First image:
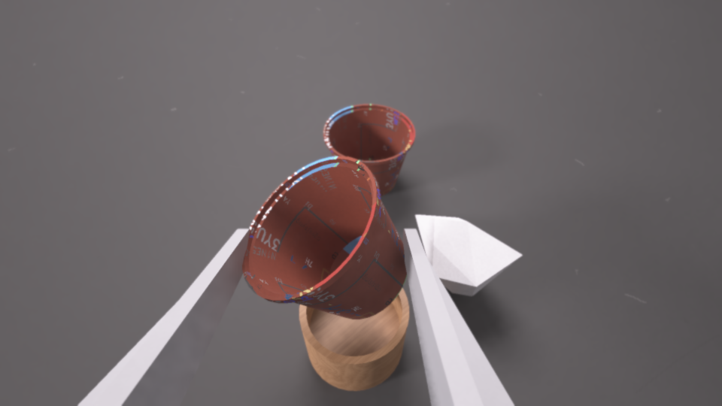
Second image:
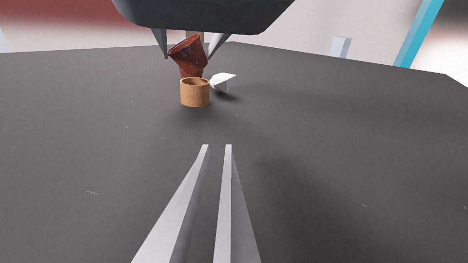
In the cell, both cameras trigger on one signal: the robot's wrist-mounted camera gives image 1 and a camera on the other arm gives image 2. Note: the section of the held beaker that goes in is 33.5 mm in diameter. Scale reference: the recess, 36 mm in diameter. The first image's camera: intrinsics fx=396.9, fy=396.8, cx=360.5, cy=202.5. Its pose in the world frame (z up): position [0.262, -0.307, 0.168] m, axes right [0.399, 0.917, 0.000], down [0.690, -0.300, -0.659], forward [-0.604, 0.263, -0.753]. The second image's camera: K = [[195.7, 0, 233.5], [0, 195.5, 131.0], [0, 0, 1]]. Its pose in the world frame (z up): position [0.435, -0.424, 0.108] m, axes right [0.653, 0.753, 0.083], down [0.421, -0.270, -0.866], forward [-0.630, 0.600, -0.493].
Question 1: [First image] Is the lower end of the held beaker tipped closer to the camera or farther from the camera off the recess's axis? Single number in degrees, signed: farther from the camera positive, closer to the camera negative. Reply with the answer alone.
1
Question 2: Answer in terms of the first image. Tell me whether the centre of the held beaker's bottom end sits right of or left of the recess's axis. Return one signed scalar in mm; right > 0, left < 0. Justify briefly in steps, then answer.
Lower end at [365, 272], recess at [354, 308]
Gap along the axis ≈ 16.9 mm
Pushed straight in, it lands at [365, 296]
Its miss has a component of 11.0 px right
Scale that way ≈ 2.64 px/mm
Offset = 11.0 / 2.64 = 4.2 mm
=> 4.2
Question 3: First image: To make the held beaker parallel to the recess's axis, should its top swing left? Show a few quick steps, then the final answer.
Lower end at [365, 272]
30 mm back along its center line: [314, 229]
If it were straight, that would be at [366, 219]
The difference has a component of 52.5 px left
At about 3.36 px/mm, that's 52.5 / 3.36 = 15.6 mm
Its top leans asin(15.6 / 30) = 31° that way, so its lower end points right
=> no
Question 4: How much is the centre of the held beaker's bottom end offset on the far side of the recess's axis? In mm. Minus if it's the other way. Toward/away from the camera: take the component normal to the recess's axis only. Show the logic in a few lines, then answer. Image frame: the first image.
The first image: lower end at [365, 272], recess at [354, 308]
The second image: lower end at [197, 68], recess at [195, 81]
Let g be the gap along the axis, d the offset away from the first image's camera, and s the offset to the right in the first image
s ≈ 4.2 mm
In the first image it looks 11.8 mm out along the axis: 0.44 g + 0.9 d - 0.03 s = 11.8
In the second image it looks 17.8 mm out along the axis: 0.96 g + 0.27 d + 0.04 s = 17.8
Solving: g = 17.0 mm, d = 5.0 mm
=> 5.0
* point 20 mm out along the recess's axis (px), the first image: [353, 280]
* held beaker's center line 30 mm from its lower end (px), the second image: [185, 47]
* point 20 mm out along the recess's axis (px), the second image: [194, 66]
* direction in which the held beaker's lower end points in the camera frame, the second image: [0.42, 0.69, 0.59]
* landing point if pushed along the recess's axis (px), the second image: [197, 80]
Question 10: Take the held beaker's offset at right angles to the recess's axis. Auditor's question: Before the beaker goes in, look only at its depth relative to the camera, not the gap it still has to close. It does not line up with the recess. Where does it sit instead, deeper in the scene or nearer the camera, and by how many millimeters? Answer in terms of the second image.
Deeper in the scene, 5.5 mm
